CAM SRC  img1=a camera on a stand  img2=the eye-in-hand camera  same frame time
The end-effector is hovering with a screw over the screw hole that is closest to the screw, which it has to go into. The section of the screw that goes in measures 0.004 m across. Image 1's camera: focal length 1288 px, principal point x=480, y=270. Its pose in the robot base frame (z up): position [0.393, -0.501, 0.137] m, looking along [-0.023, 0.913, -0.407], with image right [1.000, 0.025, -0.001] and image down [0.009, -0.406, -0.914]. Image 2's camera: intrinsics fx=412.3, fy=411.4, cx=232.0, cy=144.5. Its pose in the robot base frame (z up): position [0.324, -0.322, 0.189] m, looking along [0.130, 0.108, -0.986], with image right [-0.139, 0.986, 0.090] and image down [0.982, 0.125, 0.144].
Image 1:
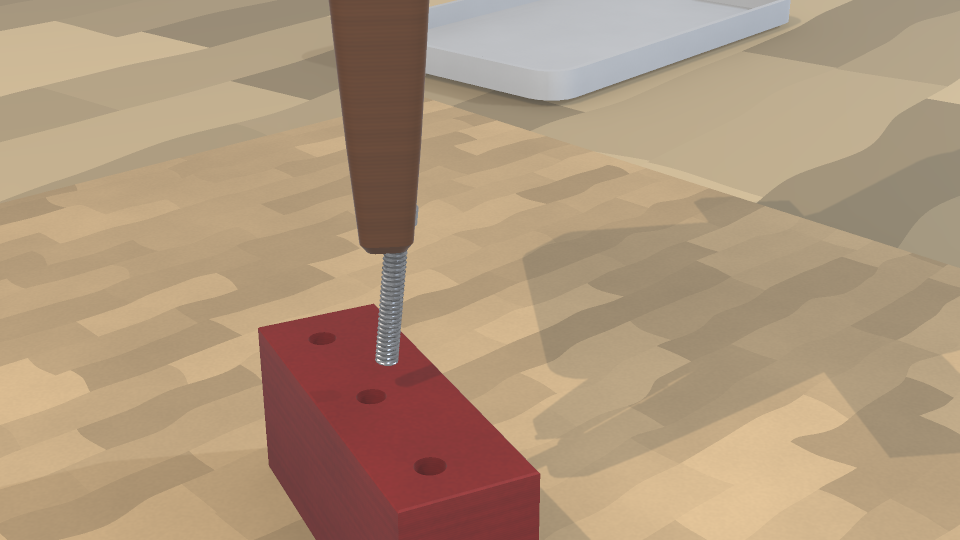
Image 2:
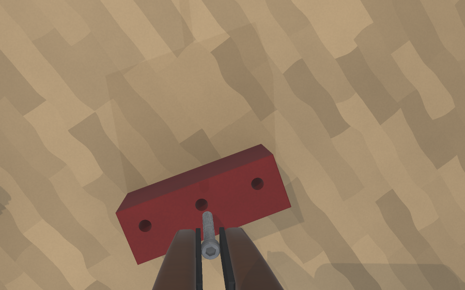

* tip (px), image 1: x=386, y=360
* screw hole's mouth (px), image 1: x=371, y=396
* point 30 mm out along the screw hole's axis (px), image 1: x=364, y=229
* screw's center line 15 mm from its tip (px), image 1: x=393, y=278
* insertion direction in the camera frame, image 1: [0.00, 0.91, 0.41]
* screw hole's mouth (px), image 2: x=201, y=204
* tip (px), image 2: x=207, y=215
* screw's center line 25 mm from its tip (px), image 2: x=210, y=247
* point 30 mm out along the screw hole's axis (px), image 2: x=203, y=231
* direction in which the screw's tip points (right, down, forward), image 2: [-0.10, -0.24, 0.96]
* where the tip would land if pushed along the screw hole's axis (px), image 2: x=206, y=211
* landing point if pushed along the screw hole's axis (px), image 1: x=387, y=389
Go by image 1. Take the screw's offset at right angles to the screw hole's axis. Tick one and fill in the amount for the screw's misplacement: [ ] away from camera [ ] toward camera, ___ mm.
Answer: Away from camera, 2.2 mm
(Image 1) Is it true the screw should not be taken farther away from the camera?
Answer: Yes
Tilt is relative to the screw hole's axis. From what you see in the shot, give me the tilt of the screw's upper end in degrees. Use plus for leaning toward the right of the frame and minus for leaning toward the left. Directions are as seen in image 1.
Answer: 6°
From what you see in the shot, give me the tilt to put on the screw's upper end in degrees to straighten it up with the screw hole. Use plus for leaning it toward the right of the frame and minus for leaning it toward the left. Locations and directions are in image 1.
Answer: -6°
